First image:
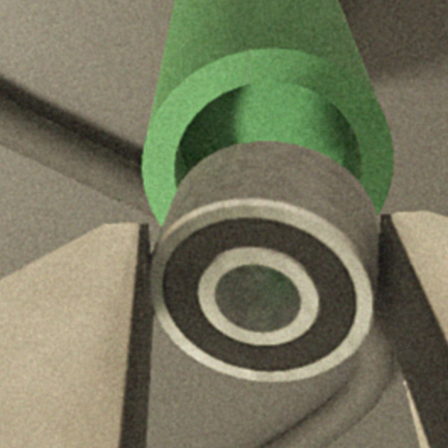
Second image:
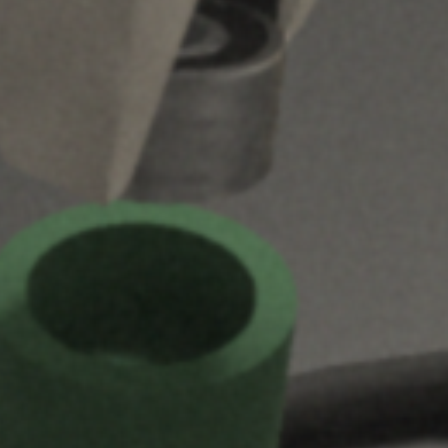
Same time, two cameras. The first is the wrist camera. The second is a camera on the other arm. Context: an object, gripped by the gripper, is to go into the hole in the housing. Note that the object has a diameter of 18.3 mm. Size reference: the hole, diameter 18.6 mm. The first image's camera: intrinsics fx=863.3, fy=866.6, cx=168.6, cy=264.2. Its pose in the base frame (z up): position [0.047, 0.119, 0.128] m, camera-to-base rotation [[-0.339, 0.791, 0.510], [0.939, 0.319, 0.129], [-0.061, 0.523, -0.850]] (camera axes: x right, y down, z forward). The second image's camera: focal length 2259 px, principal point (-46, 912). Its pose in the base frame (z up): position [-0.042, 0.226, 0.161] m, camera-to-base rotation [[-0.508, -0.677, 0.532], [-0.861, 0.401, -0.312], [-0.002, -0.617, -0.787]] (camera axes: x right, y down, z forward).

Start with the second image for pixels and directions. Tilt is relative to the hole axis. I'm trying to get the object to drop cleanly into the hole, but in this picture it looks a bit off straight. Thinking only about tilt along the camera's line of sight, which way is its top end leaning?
Away from the camera

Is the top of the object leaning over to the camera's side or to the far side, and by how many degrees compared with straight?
To the far side, 11 degrees.

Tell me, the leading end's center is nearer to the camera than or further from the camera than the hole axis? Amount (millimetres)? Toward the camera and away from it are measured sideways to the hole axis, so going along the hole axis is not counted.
0 mm
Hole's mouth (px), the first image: (266, 171)
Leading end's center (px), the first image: (271, 234)
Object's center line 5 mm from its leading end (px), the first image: (264, 268)
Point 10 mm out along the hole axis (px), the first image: (270, 219)
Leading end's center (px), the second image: (151, 152)
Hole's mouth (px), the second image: (141, 291)
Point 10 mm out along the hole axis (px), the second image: (149, 183)
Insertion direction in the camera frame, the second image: [0.00, 0.62, 0.79]
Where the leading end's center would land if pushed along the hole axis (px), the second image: (141, 291)
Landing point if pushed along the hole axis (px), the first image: (266, 171)
